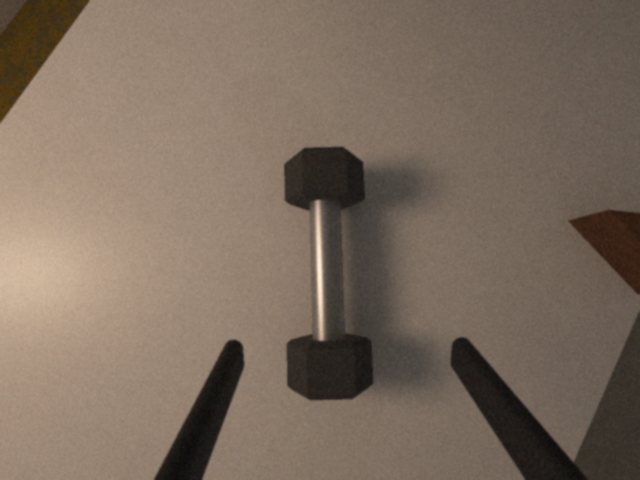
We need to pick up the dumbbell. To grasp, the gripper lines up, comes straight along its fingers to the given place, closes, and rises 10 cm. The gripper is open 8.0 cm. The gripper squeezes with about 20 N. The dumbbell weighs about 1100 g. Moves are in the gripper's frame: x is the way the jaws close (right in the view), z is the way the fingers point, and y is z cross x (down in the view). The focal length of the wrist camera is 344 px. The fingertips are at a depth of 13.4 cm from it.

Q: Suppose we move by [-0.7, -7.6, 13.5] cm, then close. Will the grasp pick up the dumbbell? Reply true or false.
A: false

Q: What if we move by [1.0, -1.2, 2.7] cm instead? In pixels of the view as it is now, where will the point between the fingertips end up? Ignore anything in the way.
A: [364, 297]

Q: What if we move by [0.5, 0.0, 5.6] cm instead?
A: [348, 299]

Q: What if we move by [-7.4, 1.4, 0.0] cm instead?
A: [161, 386]

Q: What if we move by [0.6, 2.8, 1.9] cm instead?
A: [356, 385]

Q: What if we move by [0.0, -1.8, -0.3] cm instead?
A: [348, 312]

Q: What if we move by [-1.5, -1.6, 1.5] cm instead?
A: [308, 301]

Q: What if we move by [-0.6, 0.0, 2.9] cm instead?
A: [329, 321]

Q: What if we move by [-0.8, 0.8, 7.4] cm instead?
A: [325, 300]
